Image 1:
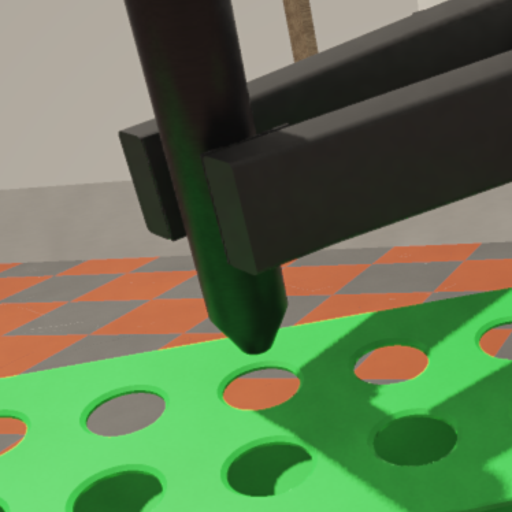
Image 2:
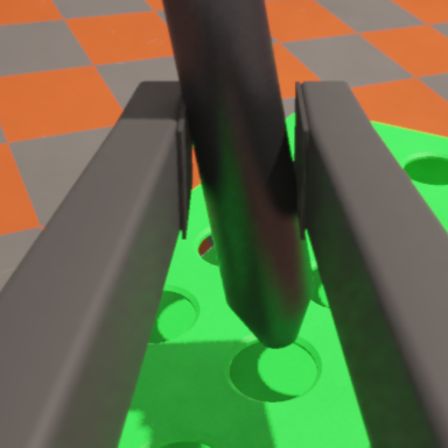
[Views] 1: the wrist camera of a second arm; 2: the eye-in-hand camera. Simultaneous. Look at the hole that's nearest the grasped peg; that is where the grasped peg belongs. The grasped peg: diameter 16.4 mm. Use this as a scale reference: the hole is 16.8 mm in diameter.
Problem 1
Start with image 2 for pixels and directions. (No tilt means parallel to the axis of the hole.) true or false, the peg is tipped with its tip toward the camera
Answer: true
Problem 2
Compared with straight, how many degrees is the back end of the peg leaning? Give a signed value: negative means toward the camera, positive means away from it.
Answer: +3°
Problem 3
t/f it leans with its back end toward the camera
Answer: false
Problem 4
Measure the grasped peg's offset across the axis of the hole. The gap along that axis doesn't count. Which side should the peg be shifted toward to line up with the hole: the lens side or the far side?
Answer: the far side
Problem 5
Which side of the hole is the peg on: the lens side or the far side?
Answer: the lens side
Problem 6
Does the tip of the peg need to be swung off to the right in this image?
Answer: No.
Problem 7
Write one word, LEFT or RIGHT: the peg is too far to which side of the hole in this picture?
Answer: RIGHT
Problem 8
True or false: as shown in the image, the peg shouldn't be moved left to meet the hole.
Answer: False
